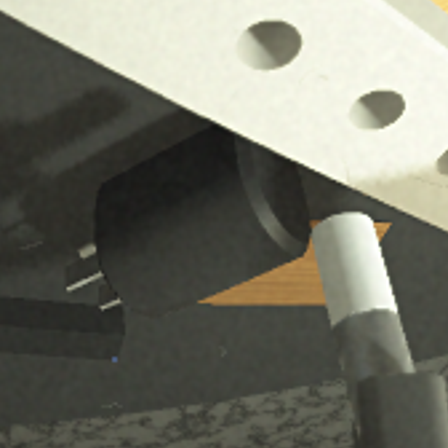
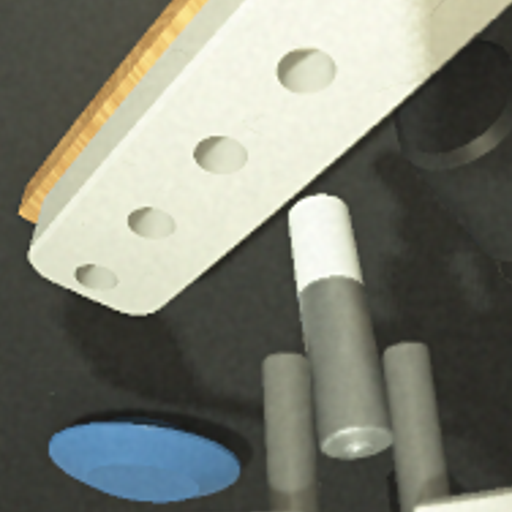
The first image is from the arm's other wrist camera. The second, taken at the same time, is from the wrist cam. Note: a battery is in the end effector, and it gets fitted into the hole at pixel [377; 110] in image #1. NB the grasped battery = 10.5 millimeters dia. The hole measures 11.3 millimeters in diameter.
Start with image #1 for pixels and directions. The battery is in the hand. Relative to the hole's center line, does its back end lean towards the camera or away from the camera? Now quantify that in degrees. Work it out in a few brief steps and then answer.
Leading end at (341, 228)
20 mm back along its center line: (369, 337)
If it were straight, that would be at (369, 334)
The difference has a component of 3.4 px away from the camera
At about 2.63 px/mm, that's 3.4 / 2.63 = 1.3 mm
Its back end leans asin(1.3 / 20) = 4° that way, so its leading end points towards the camera
Answer: 4° away
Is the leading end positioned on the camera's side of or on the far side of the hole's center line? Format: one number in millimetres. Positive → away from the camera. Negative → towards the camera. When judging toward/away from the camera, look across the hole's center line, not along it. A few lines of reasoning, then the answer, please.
Image #1: leading end at (341, 228), hole at (377, 110)
Image #2: leading end at (318, 214), hole at (306, 71)
Let g be the gap along the axis, d the offset away from image #1's camera, and s the offset to the right in image #1
s ≈ -12.0 mm
In image #1 it looks 16.7 mm out along the axis: 0.76 g + 0.65 d + 0.04 s = 16.7
In image #2 it looks 0.5 mm across the axis (right is positive): 0.97 d - 0.26 s = 0.5
Solving: g = 24.9 mm, d = -2.7 mm
Answer: -2.7
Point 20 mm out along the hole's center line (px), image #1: (404, 193)
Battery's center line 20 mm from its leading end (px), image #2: (333, 307)
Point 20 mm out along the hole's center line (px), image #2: (310, 144)
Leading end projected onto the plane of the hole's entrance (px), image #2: (311, 120)
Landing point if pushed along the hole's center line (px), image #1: (313, 119)
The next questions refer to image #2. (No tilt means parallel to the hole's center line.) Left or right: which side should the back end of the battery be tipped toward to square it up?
Left
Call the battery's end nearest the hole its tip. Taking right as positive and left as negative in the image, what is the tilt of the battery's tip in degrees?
-4°
